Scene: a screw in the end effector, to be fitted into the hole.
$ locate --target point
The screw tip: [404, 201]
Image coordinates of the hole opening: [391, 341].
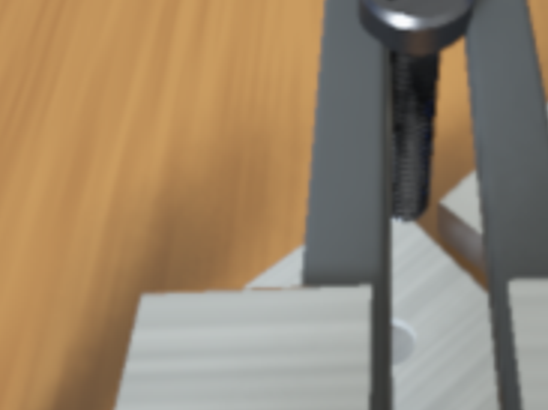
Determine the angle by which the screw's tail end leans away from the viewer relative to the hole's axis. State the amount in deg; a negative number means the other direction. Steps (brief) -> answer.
If it were straight, the screw would be seen about 37° from end-on
It's seen about 34° from end-on
Its tail end leans 37 - 34 = 3° toward the viewer, so its tip points away from the viewer
Answer: -3
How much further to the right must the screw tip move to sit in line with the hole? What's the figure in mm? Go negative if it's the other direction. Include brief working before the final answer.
Tip at [404, 201], hole at [391, 341]
Gap along the axis ≈ 29.3 mm
Pushed straight in, it lands at [411, 340]
Its miss has a component of 20.1 px to the right
Scale that way ≈ 7.52 px/mm
Offset = 20.1 / 7.52 = 2.7 mm
Answer: -2.7
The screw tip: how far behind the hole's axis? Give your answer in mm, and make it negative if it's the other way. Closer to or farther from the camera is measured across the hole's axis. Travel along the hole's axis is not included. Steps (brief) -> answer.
Tip at [404, 201], hole at [391, 341]
Gap along the axis ≈ 29.3 mm
Pushed straight in, it lands at [411, 340]
Its miss has a component of 0.2 px away from the viewer
Scale that way ≈ 7.15 px/mm
Offset = 0.2 / 7.15 = 0.0 mm
Answer: 0.0
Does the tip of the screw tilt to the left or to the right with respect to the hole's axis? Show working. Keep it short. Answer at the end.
Tip at [404, 201]
30 mm back along its center line: [414, 26]
If it were straight, that would be at [396, 14]
The difference has a component of 17.2 px to the right
At about 9.96 px/mm, that's 17.2 / 9.96 = 1.7 mm
Its tail end leans asin(1.7 / 30) = 3° that way, so its tip points to the left
Answer: Left
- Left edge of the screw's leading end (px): [380, 202]
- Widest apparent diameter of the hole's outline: 49 px
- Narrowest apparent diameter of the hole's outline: 47 px
